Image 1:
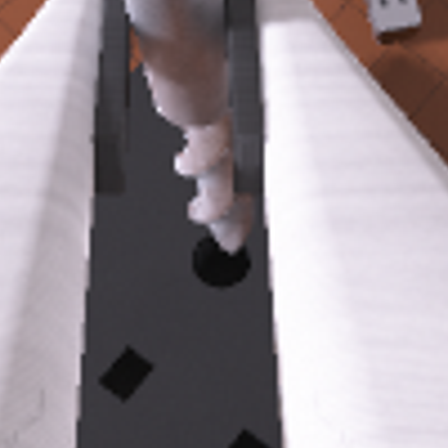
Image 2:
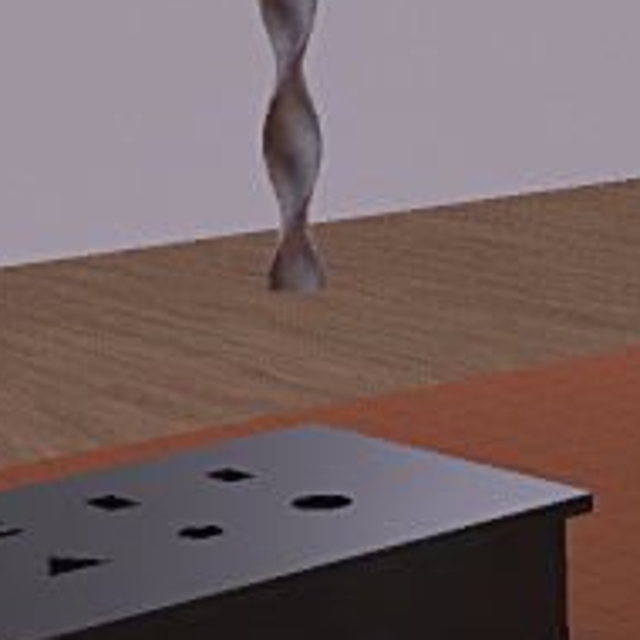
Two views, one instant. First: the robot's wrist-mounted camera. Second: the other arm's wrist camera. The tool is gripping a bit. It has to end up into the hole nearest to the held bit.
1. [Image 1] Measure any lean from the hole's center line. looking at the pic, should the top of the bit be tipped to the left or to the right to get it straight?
right
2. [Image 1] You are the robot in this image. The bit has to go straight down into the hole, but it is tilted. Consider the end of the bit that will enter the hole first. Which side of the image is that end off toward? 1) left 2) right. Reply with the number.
2
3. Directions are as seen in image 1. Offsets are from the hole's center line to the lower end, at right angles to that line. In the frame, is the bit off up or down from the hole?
down
